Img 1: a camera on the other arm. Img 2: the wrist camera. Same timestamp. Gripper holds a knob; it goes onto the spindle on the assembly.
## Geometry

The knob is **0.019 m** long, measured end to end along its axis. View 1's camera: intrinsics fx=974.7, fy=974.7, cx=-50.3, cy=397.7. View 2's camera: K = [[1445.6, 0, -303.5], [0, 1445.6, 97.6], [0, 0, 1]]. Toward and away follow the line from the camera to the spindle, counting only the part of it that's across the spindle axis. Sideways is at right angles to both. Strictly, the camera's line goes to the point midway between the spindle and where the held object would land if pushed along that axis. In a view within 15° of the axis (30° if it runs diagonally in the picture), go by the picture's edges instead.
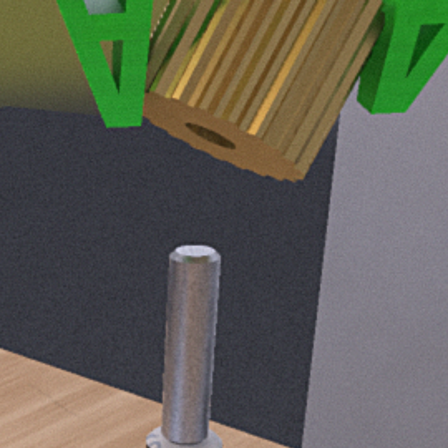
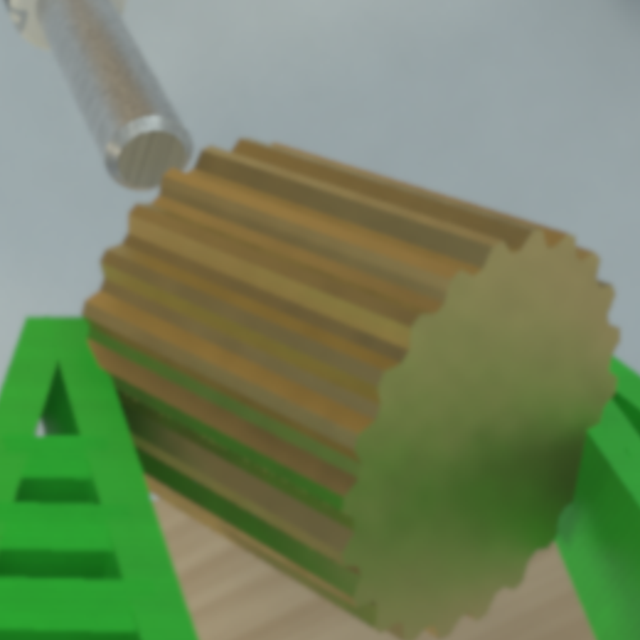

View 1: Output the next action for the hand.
Swing the knob's back end 25° to the left and 21° nearer to the camera, pivoting on its leading end. Move the knob 1.1 mm to the left and 2.7 mm further from the camera. Then guide it straight on.
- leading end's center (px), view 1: [210, 136]
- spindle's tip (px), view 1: [195, 250]
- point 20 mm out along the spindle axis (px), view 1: [204, 91]
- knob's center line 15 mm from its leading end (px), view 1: [272, 20]
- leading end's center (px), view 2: [211, 315]
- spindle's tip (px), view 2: [151, 159]
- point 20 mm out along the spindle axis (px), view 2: [238, 326]
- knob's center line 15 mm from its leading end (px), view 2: [417, 408]
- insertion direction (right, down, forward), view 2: [0.00, -0.48, 0.88]
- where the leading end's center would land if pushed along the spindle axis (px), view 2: [149, 191]
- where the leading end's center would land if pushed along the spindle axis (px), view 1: [203, 256]
